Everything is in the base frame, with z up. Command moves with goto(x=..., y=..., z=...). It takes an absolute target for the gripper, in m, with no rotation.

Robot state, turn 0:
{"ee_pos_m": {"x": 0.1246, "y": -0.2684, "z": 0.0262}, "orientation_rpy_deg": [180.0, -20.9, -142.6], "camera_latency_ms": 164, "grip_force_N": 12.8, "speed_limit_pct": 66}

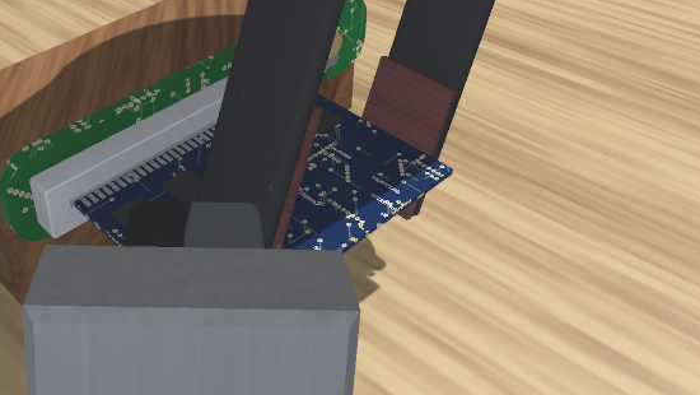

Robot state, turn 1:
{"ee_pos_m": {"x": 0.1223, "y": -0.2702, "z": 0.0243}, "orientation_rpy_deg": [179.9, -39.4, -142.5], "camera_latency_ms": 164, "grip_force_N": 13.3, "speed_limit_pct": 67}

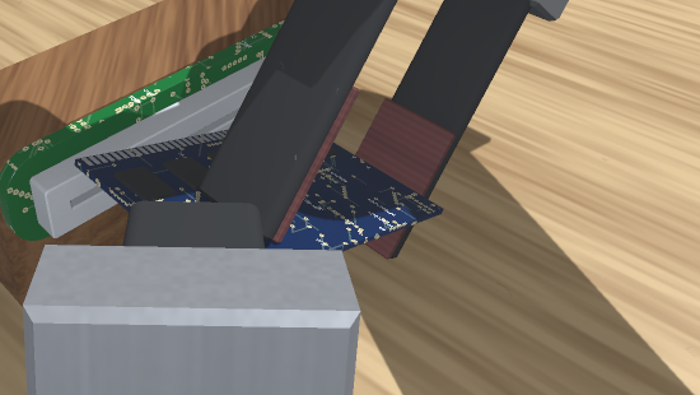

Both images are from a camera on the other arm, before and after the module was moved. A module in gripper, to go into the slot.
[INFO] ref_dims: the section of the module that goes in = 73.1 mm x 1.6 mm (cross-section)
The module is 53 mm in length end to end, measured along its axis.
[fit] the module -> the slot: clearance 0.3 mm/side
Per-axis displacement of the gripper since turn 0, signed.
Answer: {"x": -0.0023, "y": -0.0018, "z": -0.0019}

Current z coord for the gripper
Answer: 0.0243 m
